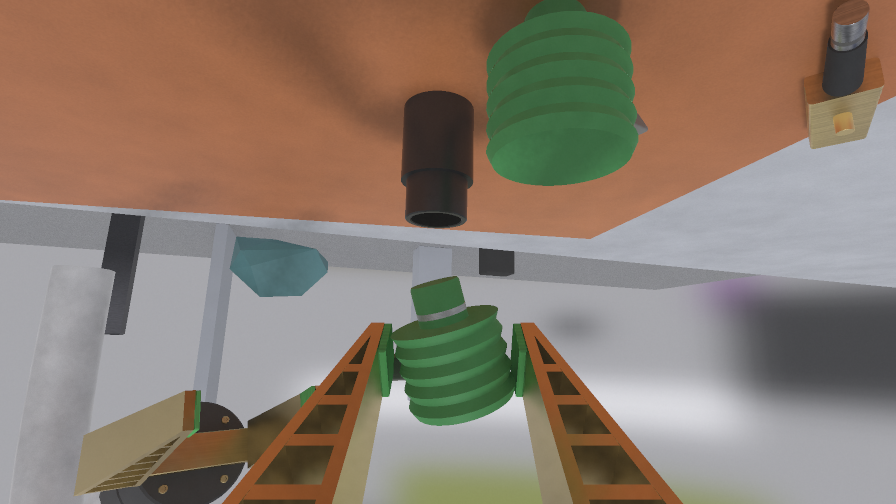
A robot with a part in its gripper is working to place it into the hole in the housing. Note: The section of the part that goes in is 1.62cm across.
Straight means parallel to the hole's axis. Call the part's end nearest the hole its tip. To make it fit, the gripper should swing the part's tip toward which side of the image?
Right
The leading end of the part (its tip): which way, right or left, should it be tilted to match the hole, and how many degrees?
Right, 16°
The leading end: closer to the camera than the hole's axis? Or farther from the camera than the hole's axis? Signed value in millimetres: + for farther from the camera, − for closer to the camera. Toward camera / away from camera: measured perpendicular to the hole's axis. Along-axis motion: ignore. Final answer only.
-6.2
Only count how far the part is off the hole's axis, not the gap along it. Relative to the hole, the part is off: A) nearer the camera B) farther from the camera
A
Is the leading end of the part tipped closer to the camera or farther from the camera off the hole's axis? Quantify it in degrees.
14° closer
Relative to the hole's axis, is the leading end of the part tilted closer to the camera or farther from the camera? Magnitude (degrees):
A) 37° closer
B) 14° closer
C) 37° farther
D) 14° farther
B
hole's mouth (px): (436, 220)
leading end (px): (434, 282)
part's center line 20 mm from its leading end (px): (449, 342)
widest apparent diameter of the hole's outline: 50 px
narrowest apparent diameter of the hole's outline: 14 px
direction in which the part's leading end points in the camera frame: [-0.25, -0.97, -0.04]
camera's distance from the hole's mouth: 14.8 cm
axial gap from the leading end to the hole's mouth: 22.4 mm
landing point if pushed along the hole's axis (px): (436, 215)
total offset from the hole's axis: 6.2 mm
